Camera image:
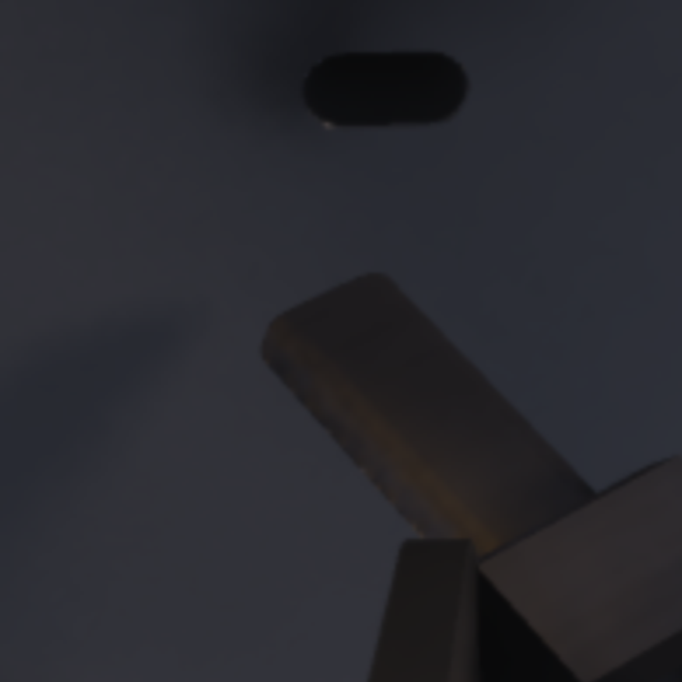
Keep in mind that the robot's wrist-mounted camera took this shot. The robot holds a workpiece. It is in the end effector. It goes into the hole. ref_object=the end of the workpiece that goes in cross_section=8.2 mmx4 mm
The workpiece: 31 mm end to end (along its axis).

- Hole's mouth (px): (386, 91)
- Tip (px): (322, 314)
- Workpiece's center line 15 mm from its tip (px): (490, 494)
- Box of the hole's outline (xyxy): [304, 53, 466, 127]
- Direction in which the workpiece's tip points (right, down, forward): [-0.60, -0.67, 0.42]
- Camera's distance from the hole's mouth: 11.7 cm
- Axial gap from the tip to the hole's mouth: 9.6 mm
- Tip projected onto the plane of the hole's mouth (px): (303, 199)
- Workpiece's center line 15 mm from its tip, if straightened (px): (358, 520)
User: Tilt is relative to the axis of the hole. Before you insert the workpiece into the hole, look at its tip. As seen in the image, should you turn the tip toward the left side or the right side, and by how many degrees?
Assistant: The right side, 26 degrees
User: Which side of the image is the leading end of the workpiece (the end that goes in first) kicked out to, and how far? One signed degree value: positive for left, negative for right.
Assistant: 26°
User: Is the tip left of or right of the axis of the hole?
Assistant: Left
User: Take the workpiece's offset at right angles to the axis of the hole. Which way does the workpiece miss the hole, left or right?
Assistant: left
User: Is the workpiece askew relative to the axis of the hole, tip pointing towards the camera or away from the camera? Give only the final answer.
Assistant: Towards
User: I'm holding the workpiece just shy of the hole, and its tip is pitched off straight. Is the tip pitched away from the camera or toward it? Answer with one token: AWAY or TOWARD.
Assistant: TOWARD
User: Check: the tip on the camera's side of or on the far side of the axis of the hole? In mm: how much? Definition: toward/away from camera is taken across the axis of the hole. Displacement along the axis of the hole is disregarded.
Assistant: 5.9 mm to the far side
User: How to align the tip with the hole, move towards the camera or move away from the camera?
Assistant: Towards
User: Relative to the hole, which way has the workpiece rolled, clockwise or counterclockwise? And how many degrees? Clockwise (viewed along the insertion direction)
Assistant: 5 deg counterclockwise
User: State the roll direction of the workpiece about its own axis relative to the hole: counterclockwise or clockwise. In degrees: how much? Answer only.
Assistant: 5 deg counterclockwise
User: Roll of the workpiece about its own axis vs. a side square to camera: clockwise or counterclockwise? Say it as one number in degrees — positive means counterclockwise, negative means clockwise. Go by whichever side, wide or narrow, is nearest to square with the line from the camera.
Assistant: -27
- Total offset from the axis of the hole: 8.1 mm
